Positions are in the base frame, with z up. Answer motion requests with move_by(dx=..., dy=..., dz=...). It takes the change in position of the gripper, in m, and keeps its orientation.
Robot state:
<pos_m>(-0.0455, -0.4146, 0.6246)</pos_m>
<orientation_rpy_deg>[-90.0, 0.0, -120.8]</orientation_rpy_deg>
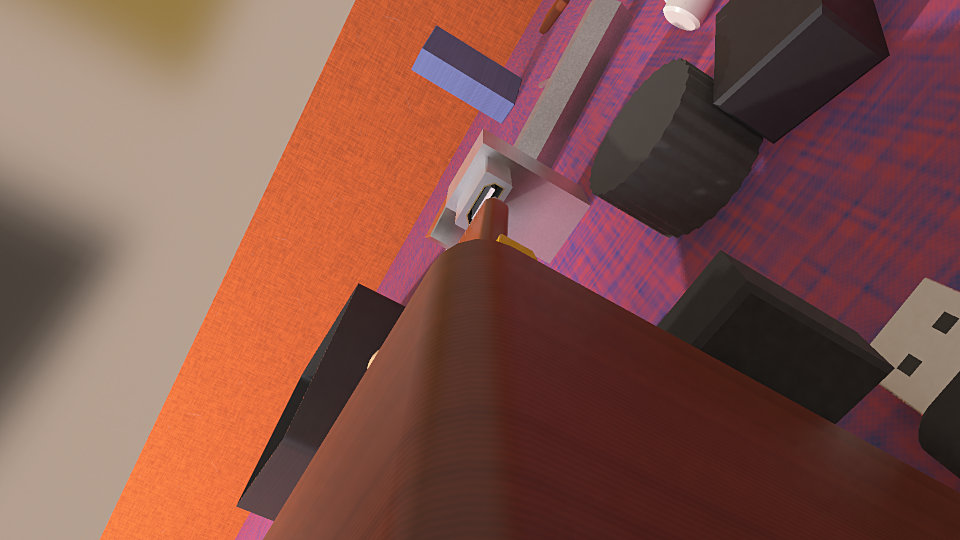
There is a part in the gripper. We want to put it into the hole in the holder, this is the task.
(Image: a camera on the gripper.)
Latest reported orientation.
[-90.0, 0.0, -120.8]
